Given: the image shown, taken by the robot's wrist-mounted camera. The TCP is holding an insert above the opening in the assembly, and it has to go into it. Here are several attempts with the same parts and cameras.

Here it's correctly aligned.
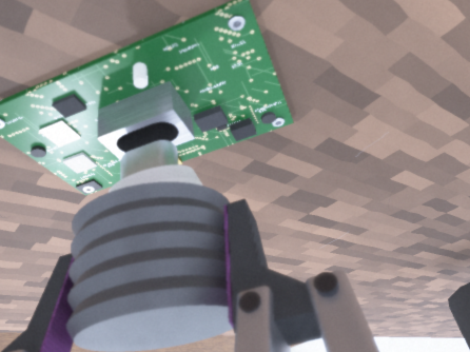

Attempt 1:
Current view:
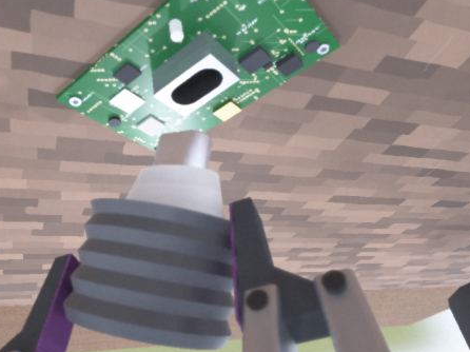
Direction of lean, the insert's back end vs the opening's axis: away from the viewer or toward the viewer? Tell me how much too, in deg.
Away, 17°
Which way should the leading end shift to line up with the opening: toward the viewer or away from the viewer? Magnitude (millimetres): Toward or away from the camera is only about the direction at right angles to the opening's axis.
Away, 11.5 mm
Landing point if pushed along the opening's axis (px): [176, 67]
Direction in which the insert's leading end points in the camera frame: [0.18, -0.94, 0.29]

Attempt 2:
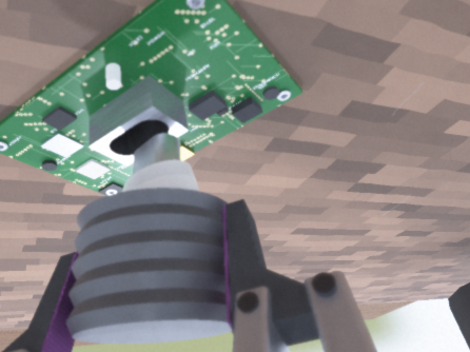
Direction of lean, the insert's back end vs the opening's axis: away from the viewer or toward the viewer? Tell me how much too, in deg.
Away, 4°
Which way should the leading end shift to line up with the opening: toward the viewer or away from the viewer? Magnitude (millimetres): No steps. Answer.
Toward, 0.5 mm
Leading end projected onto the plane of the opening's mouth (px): [155, 138]
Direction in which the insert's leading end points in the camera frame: [-0.06, -0.87, 0.49]

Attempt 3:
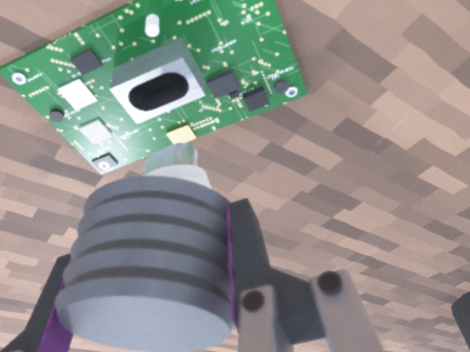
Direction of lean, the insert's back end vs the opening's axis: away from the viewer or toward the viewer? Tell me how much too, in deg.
Away, 5°
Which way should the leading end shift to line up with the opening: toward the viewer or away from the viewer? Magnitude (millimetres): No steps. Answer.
Toward, 11.7 mm
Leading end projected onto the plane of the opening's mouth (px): [171, 118]
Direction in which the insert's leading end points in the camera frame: [0.06, -0.76, 0.64]

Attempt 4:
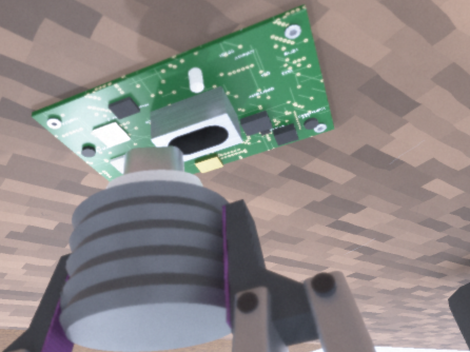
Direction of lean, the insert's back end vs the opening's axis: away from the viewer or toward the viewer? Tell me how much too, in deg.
Toward, 2°
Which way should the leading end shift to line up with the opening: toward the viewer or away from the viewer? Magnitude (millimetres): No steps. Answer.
Away, 2.8 mm
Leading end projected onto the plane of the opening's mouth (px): [152, 139]
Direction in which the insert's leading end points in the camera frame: [-0.09, -0.79, 0.61]

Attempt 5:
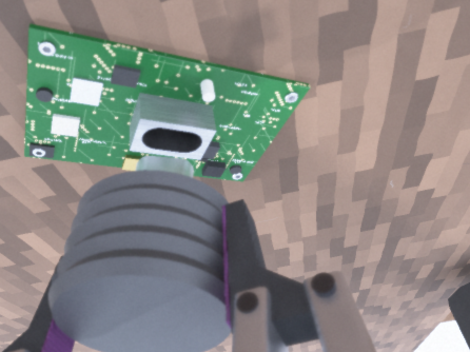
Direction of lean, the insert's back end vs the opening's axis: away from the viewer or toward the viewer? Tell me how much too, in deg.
Toward, 11°
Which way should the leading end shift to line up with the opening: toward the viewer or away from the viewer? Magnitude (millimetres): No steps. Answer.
Away, 0.7 mm
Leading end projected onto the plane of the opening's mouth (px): [163, 140]
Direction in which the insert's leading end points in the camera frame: [0.01, -0.66, 0.75]

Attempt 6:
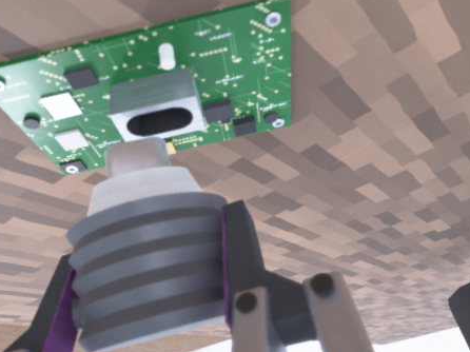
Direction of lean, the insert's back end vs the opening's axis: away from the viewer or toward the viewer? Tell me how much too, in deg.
Away, 9°
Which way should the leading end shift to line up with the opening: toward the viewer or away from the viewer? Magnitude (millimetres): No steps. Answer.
Toward, 0.9 mm
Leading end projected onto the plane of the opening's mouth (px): [133, 125]
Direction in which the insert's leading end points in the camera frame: [-0.24, -0.89, 0.39]

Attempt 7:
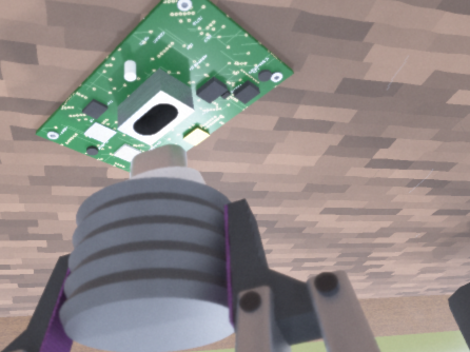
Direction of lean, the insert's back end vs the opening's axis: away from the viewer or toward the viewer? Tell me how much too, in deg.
Toward, 3°
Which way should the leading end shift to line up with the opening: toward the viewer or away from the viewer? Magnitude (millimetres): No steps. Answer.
Away, 14.6 mm
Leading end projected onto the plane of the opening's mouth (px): [154, 94]
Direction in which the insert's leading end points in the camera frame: [-0.06, -0.77, 0.64]
